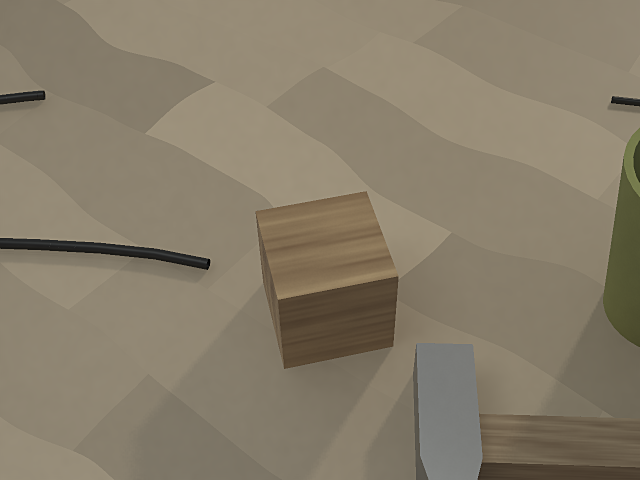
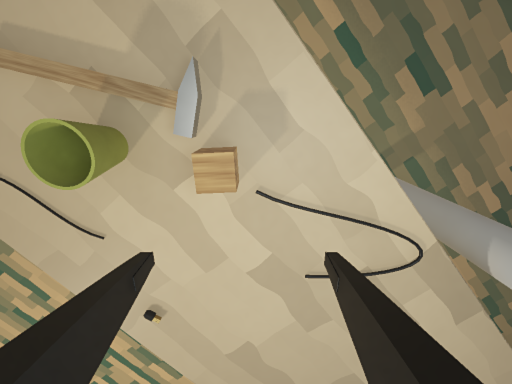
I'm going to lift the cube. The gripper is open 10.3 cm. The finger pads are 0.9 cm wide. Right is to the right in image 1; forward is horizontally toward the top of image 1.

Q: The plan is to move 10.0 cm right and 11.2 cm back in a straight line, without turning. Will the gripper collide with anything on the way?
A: No.
